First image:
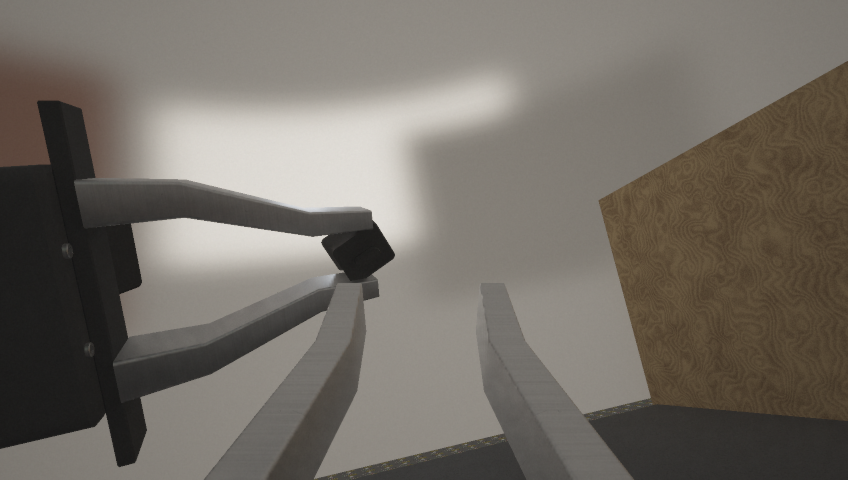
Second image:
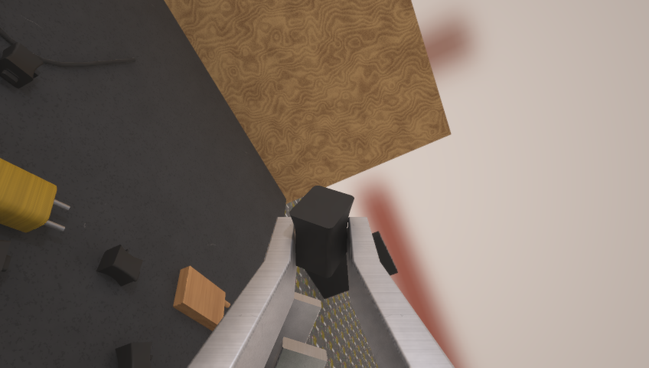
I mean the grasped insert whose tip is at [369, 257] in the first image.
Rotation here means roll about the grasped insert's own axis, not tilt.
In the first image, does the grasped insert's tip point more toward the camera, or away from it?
Toward
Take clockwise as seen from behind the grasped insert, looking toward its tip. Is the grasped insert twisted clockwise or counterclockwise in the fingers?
Clockwise
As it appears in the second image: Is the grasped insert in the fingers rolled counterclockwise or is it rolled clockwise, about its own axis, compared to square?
Clockwise
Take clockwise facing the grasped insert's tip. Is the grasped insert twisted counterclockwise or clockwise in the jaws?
Counterclockwise
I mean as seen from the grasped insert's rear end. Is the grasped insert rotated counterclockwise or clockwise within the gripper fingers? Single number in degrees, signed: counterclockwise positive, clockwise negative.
-27
